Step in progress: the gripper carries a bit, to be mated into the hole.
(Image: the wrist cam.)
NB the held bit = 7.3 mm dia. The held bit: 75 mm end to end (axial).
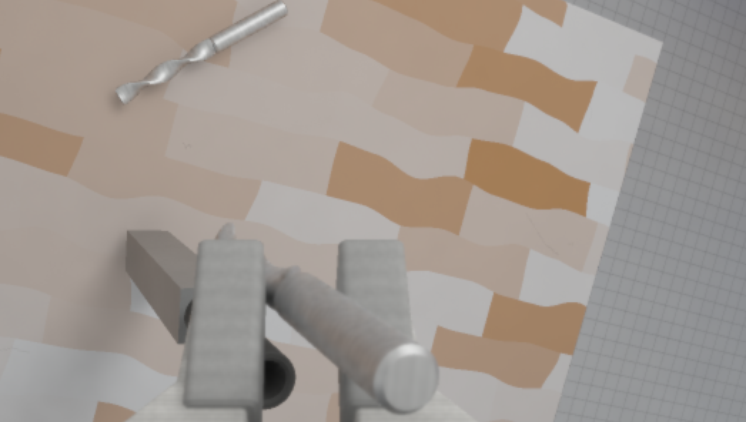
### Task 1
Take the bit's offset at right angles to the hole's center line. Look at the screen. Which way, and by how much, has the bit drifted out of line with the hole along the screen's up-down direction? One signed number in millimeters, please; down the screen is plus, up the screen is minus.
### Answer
-35.7 mm
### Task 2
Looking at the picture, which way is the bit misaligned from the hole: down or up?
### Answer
Up
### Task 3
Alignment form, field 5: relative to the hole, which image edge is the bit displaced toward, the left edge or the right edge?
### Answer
Left edge
